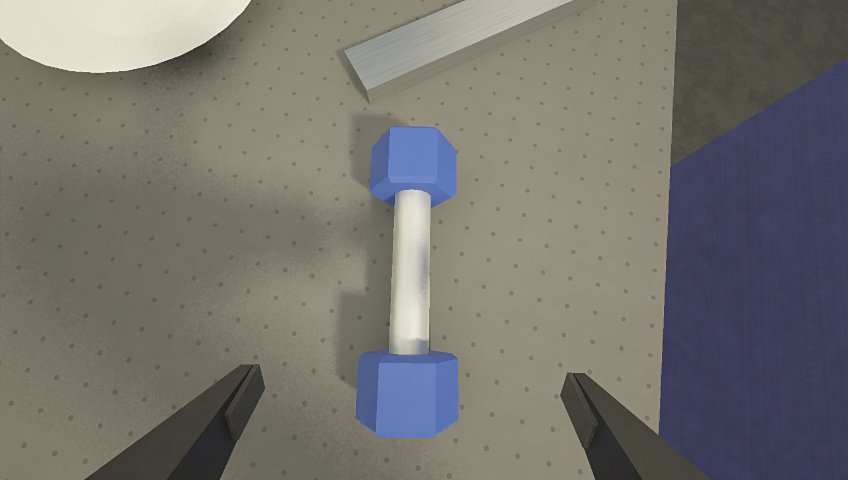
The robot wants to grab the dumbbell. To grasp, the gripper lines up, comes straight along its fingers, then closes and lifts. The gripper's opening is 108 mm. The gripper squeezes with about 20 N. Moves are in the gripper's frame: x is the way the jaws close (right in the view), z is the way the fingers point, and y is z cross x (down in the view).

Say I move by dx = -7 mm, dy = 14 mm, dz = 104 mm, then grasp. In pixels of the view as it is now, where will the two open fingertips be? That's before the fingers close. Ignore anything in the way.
(325, 263) and (488, 268)

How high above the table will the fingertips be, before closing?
18 mm

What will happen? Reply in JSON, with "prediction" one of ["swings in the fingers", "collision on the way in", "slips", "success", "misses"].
{"prediction": "success"}

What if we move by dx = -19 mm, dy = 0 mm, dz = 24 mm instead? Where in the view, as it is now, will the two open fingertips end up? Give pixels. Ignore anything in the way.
(242, 329) and (497, 336)

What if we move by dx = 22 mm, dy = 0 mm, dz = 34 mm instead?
(345, 316) and (582, 323)

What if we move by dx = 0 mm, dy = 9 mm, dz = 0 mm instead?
(267, 393) and (557, 400)

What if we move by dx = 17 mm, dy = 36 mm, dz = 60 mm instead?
(351, 337) and (539, 343)
